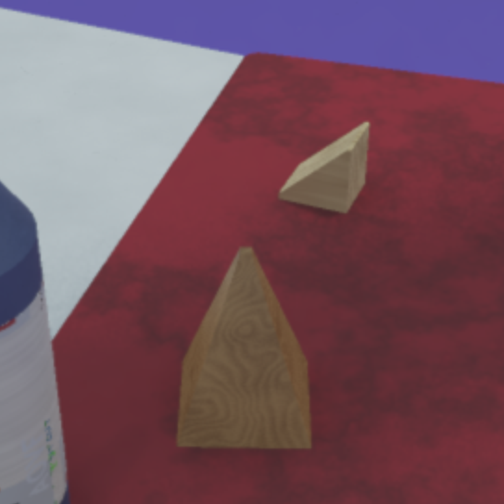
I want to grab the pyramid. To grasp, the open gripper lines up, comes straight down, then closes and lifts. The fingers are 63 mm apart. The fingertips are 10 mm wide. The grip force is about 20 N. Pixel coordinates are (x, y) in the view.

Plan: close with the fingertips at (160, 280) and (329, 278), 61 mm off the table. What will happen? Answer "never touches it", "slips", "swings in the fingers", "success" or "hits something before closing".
success
